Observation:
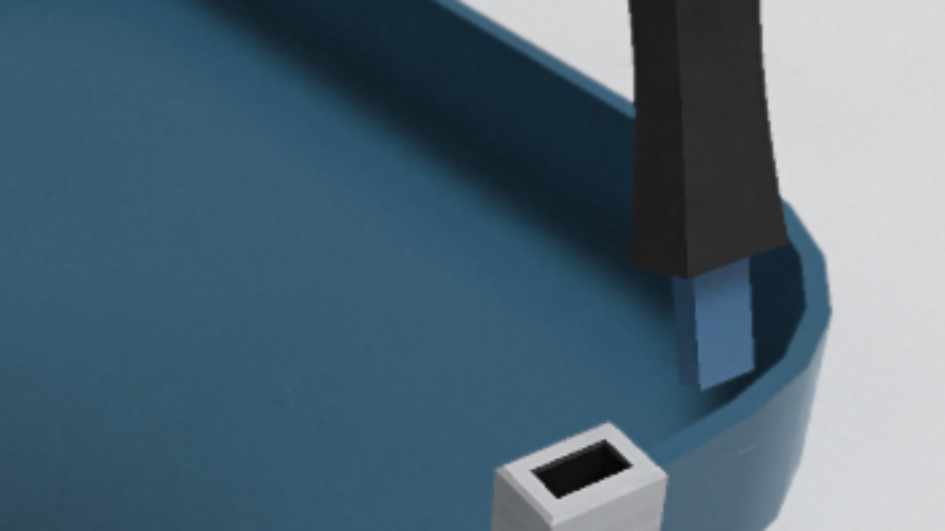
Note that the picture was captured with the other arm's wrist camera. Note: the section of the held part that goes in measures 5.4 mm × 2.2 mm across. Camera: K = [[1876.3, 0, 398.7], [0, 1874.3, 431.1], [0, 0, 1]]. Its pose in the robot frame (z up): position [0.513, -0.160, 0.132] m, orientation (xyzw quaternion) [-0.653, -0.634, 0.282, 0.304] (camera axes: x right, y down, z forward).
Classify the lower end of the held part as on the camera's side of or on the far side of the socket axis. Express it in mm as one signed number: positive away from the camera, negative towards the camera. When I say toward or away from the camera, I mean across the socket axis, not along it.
8.6

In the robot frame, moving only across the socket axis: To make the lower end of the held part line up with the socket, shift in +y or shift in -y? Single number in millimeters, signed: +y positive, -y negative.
-10.3

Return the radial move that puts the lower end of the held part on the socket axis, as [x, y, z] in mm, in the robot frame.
[6.5, -10.3, 0.0]

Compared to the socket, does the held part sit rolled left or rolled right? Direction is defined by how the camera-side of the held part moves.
right

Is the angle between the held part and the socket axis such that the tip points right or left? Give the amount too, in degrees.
11° right

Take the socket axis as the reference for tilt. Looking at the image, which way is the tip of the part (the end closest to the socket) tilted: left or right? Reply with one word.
right

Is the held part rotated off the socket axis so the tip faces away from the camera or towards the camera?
towards

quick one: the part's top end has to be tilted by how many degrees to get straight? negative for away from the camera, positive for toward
+18°

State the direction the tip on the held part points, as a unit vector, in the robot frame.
[0.33, 0.12, -0.94]

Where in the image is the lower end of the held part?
(716, 377)

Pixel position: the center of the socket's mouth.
(581, 468)

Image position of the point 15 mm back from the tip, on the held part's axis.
(704, 176)

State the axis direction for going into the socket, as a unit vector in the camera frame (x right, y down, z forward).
[-0.02, 0.75, 0.66]

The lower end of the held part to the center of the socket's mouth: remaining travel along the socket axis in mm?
2.9 mm

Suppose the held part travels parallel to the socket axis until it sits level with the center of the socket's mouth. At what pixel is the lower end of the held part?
(711, 407)
